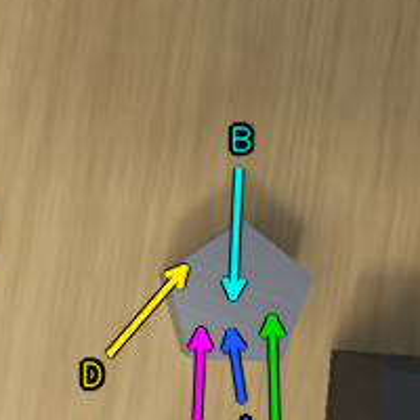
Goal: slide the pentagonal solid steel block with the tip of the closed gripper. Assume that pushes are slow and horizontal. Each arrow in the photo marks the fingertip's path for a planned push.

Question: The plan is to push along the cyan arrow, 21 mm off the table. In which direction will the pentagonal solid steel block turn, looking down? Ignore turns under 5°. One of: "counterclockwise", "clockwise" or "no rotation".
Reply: no rotation
